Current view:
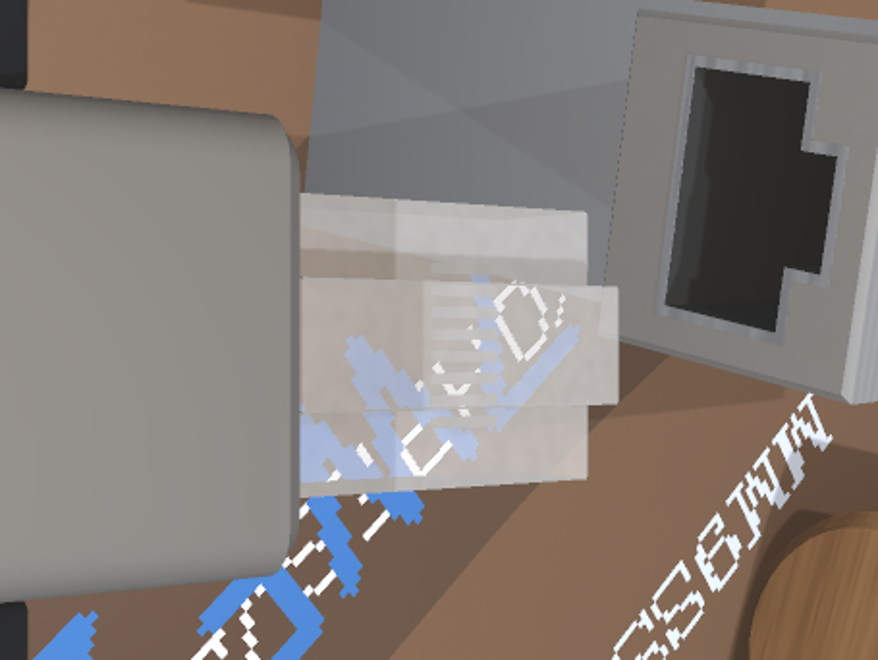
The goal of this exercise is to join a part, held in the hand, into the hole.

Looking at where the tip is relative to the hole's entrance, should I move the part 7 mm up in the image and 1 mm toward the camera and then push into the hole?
No. Swing the part's rear end 2.0 deg down in the image and 10.0 deg toward the camera, pivoting on its tip. Turn it 11.9 deg clockwise, as seen from its rear end. Then make that move, and push it straight in.
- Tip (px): (547, 345)
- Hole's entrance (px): (735, 197)
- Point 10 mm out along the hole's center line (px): (598, 191)
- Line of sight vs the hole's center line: 38.4 deg
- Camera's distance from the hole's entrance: 8.5 cm
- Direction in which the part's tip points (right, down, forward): [0.73, 0.00, 0.68]
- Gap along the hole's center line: 12 mm
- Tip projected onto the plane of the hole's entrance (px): (718, 335)
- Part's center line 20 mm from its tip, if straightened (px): (147, 368)
